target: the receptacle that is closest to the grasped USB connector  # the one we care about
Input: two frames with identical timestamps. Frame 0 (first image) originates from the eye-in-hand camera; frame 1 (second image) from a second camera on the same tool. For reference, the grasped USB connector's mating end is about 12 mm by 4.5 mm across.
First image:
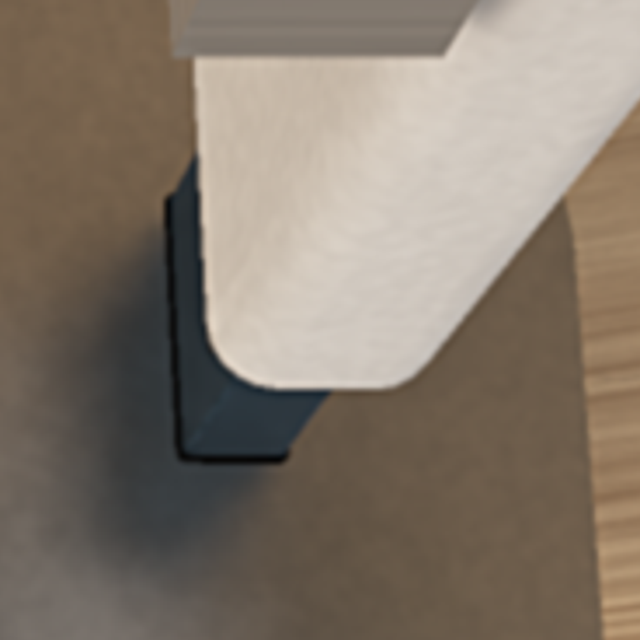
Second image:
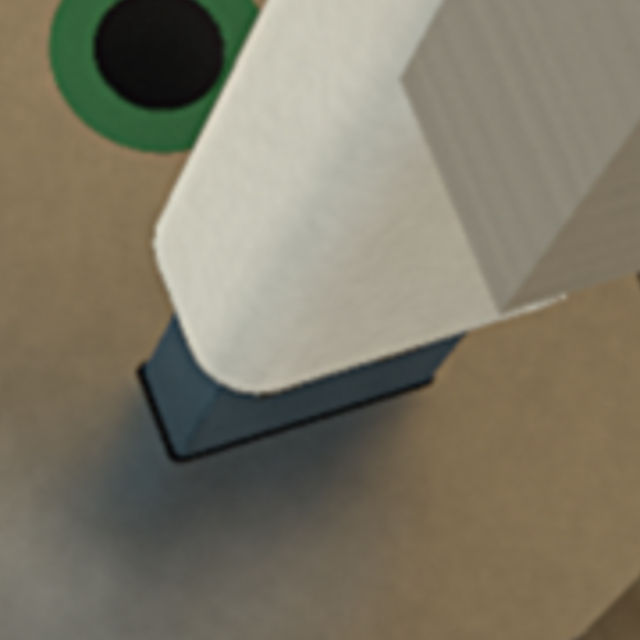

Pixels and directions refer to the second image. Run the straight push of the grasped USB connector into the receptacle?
Yes. It's lined up and straight, so slide it straight in.
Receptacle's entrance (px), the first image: (226, 327)
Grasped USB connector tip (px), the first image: (227, 324)
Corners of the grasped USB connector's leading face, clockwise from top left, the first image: (169, 194), (272, 195), (286, 457), (182, 456)
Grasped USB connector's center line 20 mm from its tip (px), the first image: (374, 94)
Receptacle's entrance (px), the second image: (285, 374)
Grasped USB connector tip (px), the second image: (288, 372)
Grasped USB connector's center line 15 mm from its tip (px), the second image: (389, 218)
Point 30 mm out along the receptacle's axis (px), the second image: (516, 26)
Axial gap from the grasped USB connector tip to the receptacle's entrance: 0.2 mm
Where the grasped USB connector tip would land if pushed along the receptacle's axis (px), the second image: (287, 374)
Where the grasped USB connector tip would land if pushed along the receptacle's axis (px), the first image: (226, 326)
